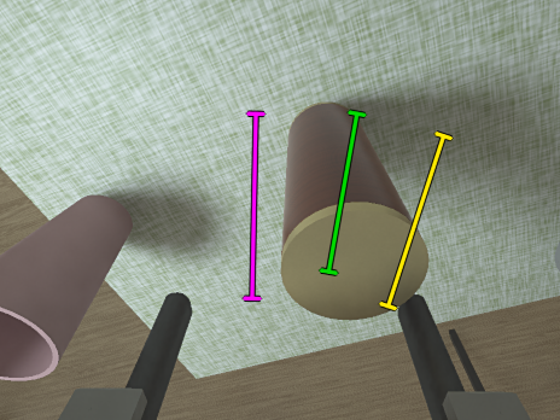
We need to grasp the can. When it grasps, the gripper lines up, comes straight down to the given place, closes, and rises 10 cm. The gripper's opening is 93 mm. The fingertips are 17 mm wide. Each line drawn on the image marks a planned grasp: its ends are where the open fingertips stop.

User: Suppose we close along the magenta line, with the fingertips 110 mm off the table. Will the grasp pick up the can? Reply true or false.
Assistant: false
